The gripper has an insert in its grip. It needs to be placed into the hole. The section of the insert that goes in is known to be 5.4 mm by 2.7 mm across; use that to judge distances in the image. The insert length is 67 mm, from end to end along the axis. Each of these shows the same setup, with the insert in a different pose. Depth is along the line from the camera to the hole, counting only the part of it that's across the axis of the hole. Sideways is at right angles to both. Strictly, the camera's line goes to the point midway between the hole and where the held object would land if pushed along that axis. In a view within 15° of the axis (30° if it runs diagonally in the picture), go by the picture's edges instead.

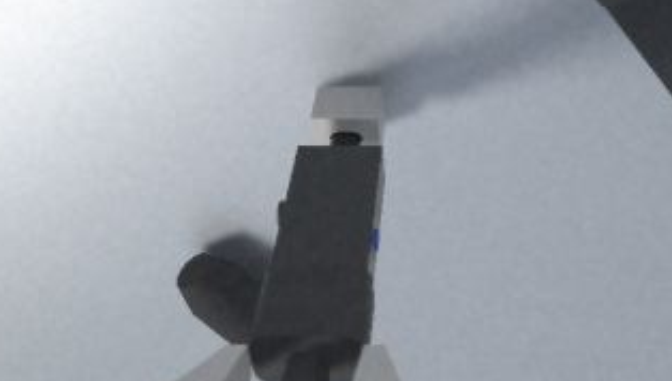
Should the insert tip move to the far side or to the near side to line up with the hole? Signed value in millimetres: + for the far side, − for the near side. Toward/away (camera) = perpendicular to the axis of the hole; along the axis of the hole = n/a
0.0
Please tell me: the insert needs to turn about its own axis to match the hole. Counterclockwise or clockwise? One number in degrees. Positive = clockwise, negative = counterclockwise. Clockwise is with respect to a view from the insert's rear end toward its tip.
0
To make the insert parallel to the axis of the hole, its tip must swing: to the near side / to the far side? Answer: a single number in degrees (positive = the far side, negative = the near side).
0
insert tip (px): [345, 141]

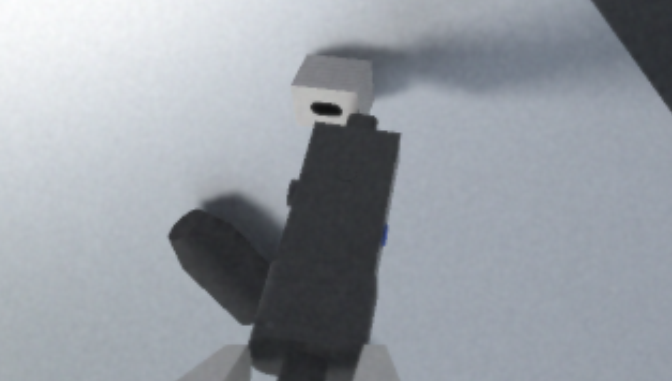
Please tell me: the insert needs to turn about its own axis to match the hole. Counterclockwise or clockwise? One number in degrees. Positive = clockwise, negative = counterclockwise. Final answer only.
-7
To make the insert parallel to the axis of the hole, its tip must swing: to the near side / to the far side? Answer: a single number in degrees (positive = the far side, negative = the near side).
5
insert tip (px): [363, 119]

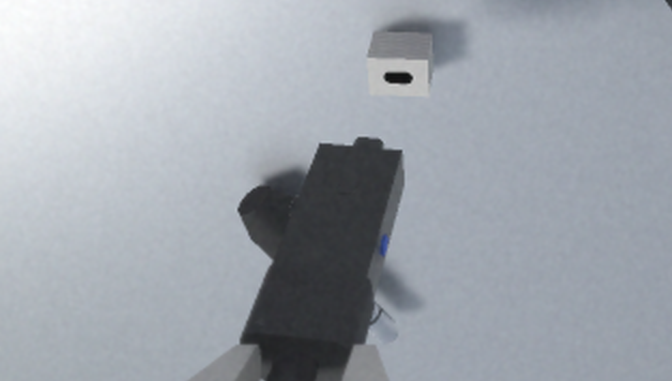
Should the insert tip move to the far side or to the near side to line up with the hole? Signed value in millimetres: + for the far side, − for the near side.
0.6
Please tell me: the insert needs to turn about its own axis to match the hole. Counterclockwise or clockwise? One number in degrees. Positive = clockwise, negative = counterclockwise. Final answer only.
0
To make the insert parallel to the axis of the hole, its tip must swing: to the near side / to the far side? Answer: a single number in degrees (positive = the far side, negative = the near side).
1
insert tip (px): [369, 142]

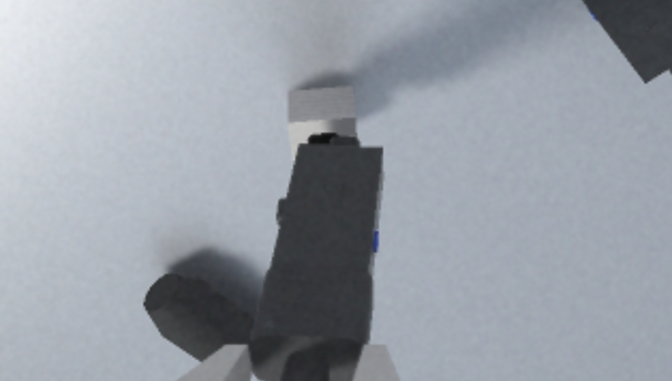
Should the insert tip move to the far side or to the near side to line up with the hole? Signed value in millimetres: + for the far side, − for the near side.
0.9
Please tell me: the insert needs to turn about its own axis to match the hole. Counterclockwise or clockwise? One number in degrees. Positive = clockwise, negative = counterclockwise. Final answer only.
-2
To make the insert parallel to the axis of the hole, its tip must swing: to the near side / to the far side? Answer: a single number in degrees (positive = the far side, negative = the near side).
1
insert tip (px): [345, 141]

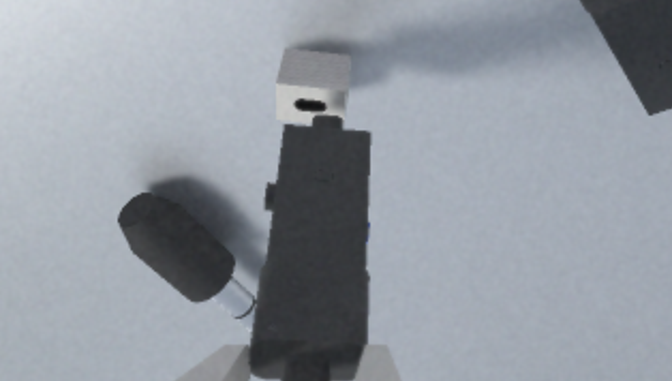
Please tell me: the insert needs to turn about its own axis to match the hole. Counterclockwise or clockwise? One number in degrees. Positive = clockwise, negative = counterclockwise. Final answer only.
-3
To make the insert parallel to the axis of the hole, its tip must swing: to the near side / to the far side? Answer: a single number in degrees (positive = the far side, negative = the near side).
0
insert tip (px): [327, 120]

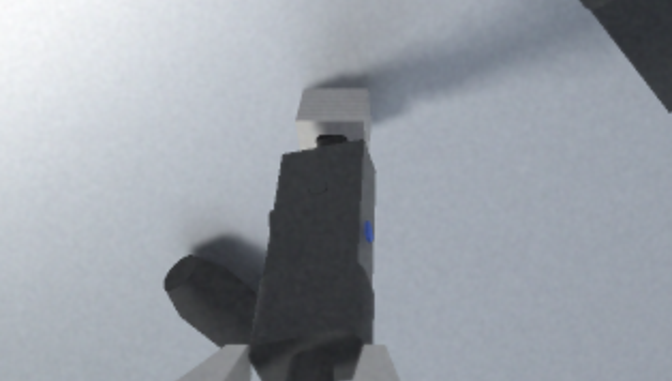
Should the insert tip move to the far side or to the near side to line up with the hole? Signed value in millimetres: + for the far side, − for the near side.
0.0
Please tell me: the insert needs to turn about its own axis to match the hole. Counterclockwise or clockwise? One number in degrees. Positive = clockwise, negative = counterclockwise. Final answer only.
11
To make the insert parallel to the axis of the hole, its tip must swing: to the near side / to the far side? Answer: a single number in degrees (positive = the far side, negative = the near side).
-1
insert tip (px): [331, 142]

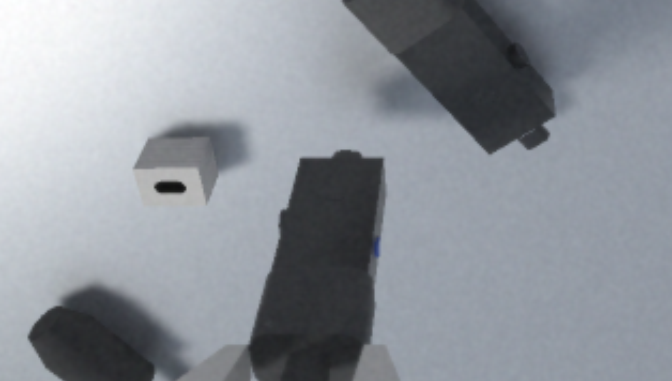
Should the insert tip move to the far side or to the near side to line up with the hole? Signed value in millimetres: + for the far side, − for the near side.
18.8
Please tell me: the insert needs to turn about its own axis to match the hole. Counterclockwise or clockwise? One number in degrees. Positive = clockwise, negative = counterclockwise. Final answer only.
-1
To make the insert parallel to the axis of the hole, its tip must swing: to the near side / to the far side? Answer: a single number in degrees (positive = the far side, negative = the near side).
0
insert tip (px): [347, 156]

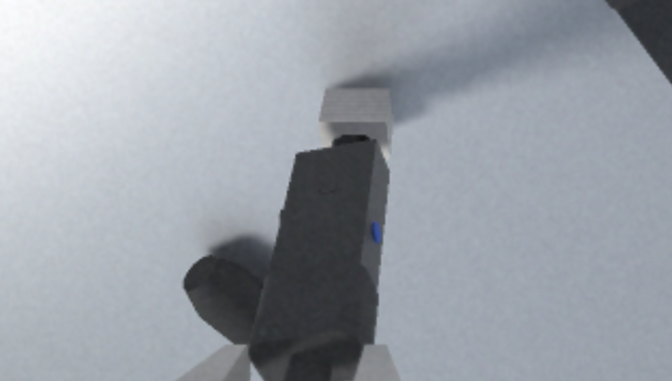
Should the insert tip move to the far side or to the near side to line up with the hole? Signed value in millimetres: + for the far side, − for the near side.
-0.3
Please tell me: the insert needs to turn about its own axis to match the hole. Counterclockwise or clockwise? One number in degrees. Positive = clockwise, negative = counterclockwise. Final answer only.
13
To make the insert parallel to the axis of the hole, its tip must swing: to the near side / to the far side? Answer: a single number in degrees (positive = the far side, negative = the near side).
0
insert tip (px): [347, 141]
